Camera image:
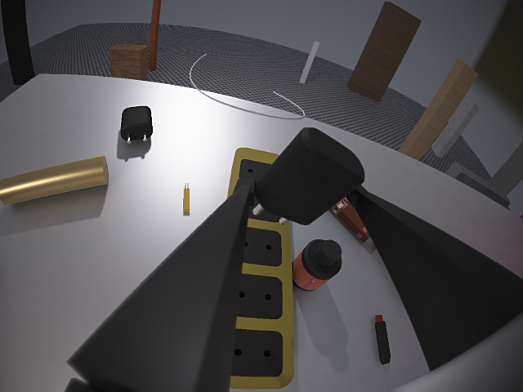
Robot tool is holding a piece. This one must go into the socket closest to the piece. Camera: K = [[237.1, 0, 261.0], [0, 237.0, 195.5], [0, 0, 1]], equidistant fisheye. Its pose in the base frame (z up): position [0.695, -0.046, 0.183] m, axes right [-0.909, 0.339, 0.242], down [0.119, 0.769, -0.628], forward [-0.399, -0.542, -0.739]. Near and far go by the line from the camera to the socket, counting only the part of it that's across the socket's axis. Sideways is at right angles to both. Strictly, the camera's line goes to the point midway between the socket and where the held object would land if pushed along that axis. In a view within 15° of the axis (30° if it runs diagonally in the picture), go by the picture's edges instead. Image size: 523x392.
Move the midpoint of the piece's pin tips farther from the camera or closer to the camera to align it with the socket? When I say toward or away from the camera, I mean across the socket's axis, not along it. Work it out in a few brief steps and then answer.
Bottom at [269, 217], socket at [256, 245]
Gap along the axis ≈ 43.5 mm
Pushed straight in, it lands at [253, 249]
Its miss has a component of 4.6 px closer to the camera
Scale that way ≈ 1.11 px/mm
Offset = 4.6 / 1.11 = 4.1 mm
=> Farther

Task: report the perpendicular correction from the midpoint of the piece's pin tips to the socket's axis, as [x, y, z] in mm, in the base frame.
[-3.5, -2.4, 0.0]

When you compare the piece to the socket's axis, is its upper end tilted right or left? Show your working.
Bottom at [269, 217]
50 mm back along its center line: [323, 167]
If it were straight, that would be at [297, 157]
The difference has a component of 27.9 px right
At about 2.09 px/mm, that's 27.9 / 2.09 = 13.3 mm
Its upper end leans asin(13.3 / 50) = 15° that way, so its bottom points left
=> Right

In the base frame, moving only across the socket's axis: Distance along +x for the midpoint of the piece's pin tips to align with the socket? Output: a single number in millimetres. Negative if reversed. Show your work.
Move right ≈ 1.0 mm, along [-0.74, 0.67, 0.00]
Move farther from the camera ≈ 4.1 mm, along [-0.67, -0.74, 0.00]
x: 1.0 × -0.74 + 4.1 × -0.67 = -3.5 mm
=> -3.5

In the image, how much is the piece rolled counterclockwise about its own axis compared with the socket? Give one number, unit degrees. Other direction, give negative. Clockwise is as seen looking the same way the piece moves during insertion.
0

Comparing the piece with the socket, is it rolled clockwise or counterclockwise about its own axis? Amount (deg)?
0 degrees

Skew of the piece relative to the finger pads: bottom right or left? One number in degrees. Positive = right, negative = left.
-30

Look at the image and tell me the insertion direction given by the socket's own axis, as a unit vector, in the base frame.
[0.00, 0.00, -1.00]
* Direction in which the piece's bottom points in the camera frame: [-0.51, 0.55, 0.66]
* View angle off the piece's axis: 46 degrees
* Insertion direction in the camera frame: [-0.24, 0.63, 0.74]
